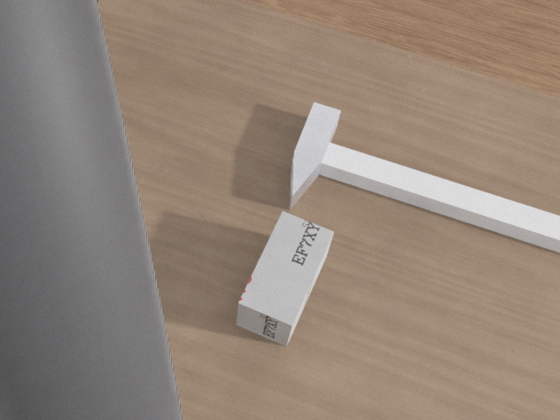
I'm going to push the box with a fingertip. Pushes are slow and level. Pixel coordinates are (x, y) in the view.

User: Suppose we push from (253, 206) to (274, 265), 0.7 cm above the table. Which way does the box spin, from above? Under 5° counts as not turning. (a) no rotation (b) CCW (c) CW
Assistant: c
